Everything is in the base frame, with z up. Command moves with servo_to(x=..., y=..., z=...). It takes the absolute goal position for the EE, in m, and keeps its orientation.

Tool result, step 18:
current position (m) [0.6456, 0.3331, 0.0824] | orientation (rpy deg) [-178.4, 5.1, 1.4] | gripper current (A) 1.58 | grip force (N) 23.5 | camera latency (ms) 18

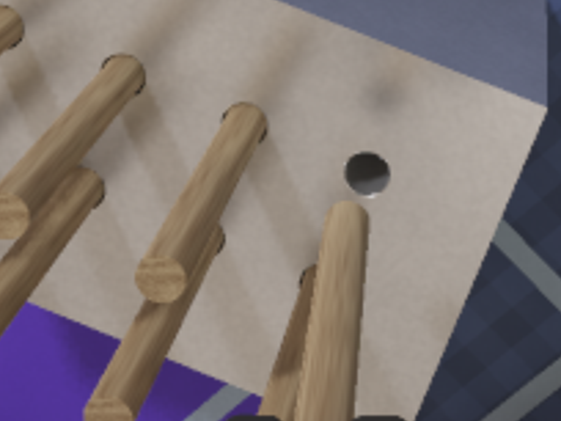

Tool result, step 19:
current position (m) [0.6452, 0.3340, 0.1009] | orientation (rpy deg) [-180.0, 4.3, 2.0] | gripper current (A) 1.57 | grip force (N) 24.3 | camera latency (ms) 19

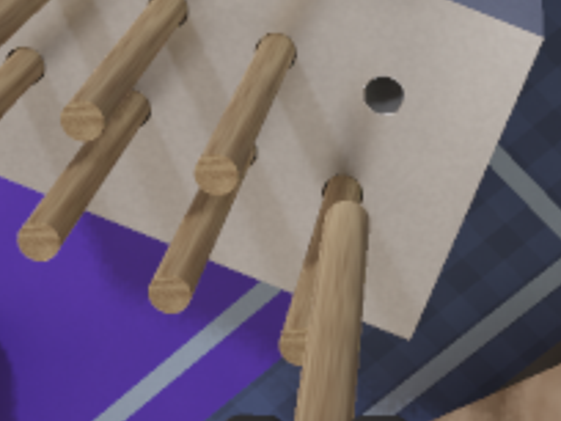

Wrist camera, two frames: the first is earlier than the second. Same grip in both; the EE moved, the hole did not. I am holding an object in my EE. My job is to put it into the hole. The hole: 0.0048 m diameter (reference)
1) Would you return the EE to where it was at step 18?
servo_to(x=0.6456, y=0.3331, z=0.0824)
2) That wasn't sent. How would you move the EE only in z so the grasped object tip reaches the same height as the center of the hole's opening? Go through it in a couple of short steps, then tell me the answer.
Now at [0.6452, 0.3340, 0.1009]
Move by [0.0000, 0.0000, -0.0328]
x: 0.6452 + 0.0000 = 0.6452
y: 0.3340 + 0.0000 = 0.3340
z: 0.1009 - 0.0328 = 0.0681
Answer: servo_to(x=0.6452, y=0.3340, z=0.0681)
